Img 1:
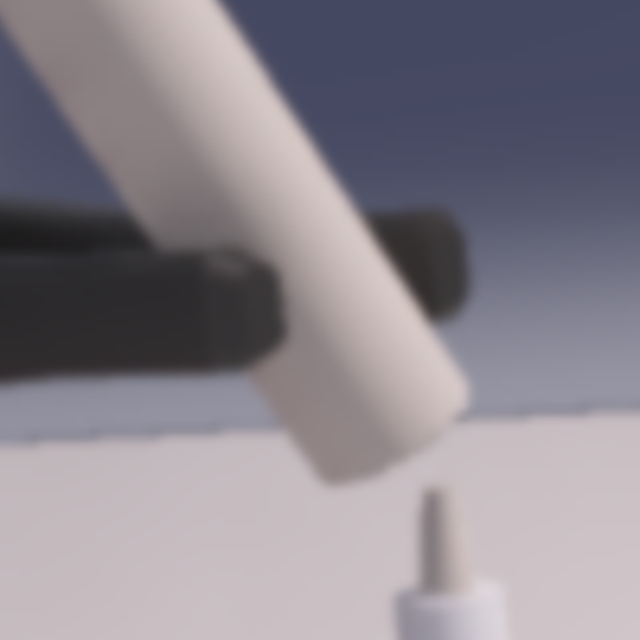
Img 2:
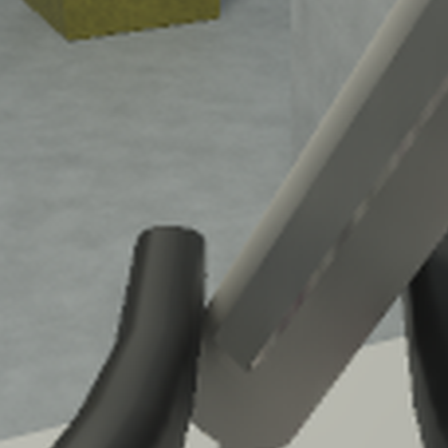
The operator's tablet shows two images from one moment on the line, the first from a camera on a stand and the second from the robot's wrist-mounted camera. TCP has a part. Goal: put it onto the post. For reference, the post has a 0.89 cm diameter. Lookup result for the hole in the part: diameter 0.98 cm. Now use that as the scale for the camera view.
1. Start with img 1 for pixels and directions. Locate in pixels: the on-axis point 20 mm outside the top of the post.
[418, 224]
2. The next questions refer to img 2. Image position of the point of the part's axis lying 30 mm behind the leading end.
[398, 156]
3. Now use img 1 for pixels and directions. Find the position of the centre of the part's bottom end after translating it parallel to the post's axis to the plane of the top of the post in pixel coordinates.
[397, 484]
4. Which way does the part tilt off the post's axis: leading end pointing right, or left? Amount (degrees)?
right, 26.3°
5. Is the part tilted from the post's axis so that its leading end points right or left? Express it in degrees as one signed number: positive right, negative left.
26.3
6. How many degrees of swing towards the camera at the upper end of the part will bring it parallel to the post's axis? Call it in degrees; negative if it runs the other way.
-14.8
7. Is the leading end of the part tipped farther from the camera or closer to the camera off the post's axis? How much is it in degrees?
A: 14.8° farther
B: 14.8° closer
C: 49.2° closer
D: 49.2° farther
A
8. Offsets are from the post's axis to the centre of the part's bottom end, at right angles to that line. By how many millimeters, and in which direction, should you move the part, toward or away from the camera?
2 mm toward the camera
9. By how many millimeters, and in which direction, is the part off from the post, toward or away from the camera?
2 mm away from the camera
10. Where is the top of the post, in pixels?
[439, 486]
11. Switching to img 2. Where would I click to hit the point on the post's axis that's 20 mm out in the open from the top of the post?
[229, 217]
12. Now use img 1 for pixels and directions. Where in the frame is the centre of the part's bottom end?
[393, 433]
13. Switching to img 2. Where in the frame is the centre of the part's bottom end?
[234, 397]
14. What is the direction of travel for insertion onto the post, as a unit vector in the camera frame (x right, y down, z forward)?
[0.00, 0.88, 0.47]
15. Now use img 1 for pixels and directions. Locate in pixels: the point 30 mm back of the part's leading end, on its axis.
[176, 109]
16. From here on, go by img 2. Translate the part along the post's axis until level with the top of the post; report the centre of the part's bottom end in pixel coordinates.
[235, 434]
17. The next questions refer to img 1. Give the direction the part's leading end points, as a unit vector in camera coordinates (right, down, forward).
[0.42, 0.80, 0.43]
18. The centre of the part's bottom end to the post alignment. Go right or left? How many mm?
right, 3 mm
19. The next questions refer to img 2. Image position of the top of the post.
[234, 411]
